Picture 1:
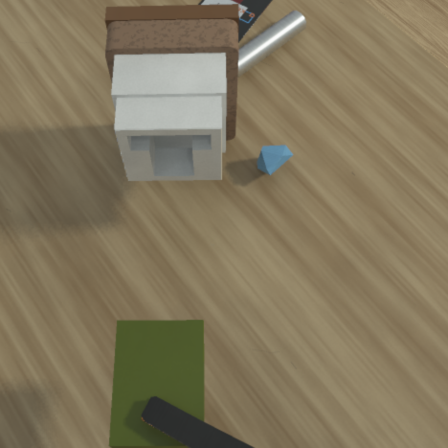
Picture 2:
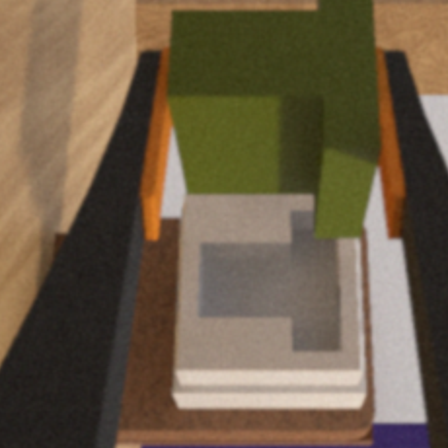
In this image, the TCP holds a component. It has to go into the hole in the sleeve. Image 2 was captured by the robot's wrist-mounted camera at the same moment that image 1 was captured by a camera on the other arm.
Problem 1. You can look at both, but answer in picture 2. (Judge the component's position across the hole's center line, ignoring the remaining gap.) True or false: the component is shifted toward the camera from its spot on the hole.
False
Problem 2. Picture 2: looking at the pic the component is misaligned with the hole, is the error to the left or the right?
to the right
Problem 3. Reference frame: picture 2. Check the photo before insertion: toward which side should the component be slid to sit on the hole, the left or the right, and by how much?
The left, 0.8 mm
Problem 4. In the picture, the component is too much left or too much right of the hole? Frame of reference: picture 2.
Too much right
